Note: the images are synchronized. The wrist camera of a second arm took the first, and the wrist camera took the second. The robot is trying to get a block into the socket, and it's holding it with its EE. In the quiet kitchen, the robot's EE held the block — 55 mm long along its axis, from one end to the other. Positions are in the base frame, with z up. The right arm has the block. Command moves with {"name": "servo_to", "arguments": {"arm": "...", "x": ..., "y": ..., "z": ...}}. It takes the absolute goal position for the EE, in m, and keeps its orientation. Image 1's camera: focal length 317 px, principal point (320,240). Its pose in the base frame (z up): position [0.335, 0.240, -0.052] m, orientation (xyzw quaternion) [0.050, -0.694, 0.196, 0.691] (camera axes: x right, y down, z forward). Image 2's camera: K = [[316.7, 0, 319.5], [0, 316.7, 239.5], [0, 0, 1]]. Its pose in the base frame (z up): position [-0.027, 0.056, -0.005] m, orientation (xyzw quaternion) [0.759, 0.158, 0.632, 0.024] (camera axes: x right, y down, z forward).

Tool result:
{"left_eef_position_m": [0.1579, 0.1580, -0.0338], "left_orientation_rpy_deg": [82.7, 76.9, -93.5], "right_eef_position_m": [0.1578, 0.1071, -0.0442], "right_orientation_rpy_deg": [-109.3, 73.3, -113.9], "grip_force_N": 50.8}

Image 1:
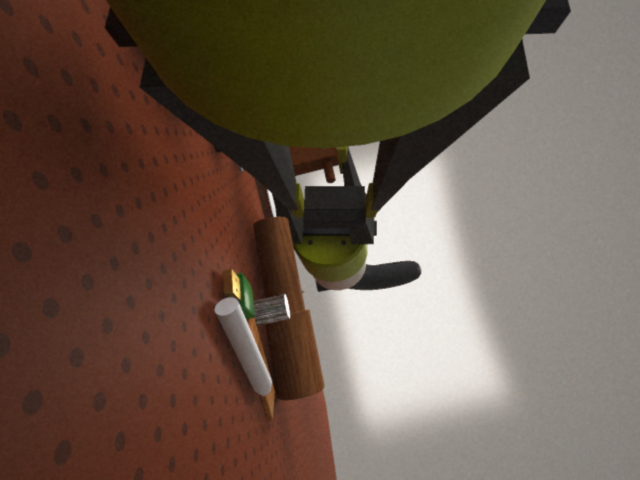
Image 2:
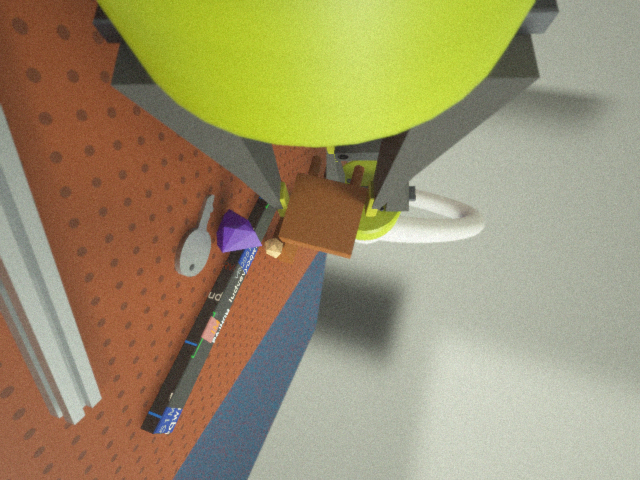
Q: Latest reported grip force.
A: 50.8 N

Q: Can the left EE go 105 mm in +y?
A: {"name": "servo_to", "arguments": {"arm": "left", "x": 0.1579, "y": 0.2630, "z": -0.0338}}
